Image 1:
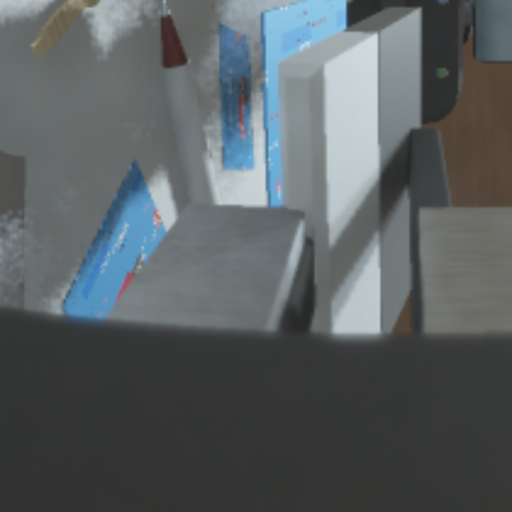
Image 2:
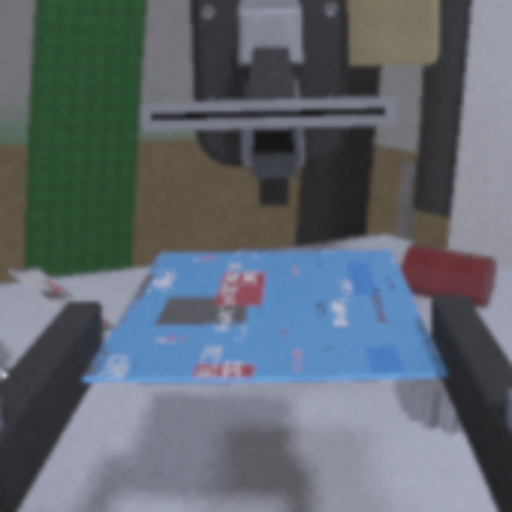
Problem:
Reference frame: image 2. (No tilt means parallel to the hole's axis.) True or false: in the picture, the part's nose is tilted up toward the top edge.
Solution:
True

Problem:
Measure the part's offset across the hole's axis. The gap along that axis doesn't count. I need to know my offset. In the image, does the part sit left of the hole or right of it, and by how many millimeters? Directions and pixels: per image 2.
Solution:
Right of it, 1.5 mm

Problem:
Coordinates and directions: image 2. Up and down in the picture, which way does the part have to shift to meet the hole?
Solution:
Up
